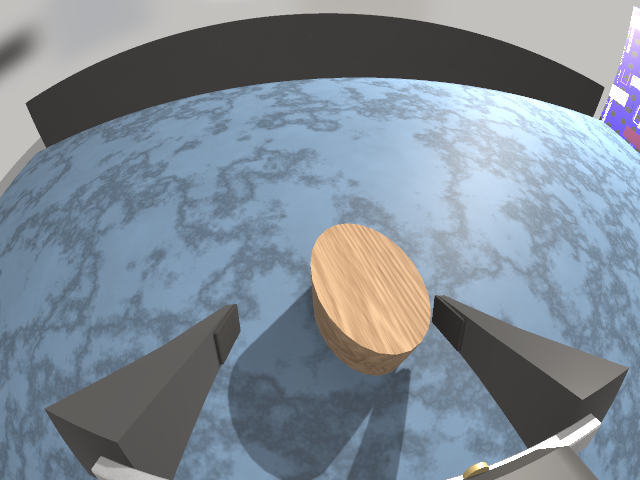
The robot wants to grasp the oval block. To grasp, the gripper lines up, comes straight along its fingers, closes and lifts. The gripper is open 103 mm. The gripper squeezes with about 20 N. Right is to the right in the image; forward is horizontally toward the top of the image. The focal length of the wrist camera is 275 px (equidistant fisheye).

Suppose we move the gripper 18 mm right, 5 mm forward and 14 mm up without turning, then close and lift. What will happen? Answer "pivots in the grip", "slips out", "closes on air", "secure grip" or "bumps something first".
secure grip
